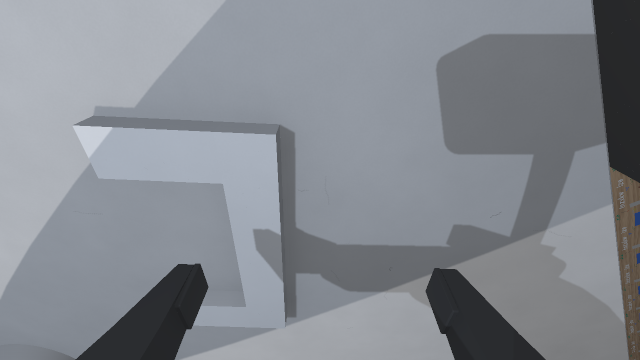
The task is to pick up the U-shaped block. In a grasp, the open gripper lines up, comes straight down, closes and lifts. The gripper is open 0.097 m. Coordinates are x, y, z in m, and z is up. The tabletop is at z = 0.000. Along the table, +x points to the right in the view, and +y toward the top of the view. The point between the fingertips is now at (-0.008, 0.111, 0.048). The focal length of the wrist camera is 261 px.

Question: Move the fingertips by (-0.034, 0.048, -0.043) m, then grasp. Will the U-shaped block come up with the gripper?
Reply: No

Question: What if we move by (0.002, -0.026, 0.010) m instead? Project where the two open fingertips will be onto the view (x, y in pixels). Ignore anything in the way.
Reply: (215, 331) and (429, 334)

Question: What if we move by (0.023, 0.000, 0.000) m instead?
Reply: (257, 275) and (481, 279)

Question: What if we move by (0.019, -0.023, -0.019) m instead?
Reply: (263, 272) and (442, 276)

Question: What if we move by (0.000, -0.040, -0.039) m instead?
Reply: (242, 262) and (394, 265)

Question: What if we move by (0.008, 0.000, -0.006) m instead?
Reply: (227, 263) and (441, 267)

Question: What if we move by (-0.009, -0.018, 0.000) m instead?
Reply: (196, 299) and (402, 303)

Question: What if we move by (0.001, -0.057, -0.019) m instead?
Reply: (240, 307) and (399, 310)

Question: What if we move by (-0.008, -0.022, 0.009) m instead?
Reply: (191, 323) and (406, 326)
